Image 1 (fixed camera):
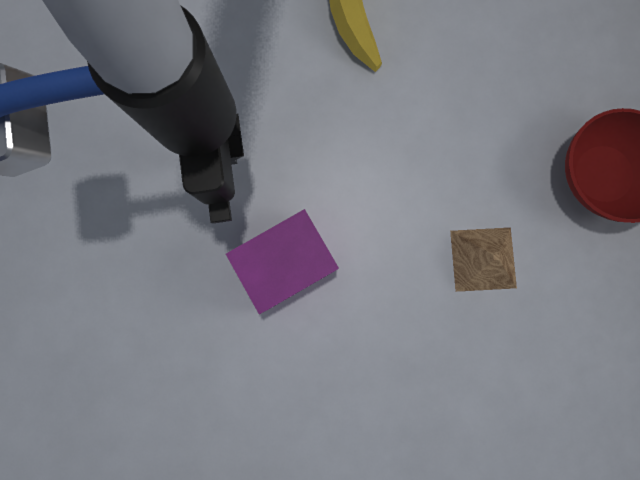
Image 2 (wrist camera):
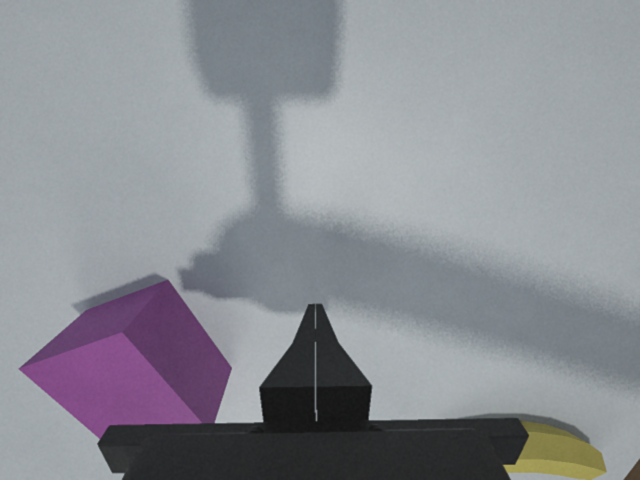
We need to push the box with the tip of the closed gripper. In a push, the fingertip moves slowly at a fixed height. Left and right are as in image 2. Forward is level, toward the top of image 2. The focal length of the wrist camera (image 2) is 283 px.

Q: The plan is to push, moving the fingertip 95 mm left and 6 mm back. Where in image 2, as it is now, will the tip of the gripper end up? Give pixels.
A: (124, 327)

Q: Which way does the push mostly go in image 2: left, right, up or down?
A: left

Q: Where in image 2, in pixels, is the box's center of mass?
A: (145, 368)

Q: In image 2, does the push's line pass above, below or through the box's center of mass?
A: Above it

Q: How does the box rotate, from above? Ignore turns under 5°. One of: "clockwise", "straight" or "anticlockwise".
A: anticlockwise
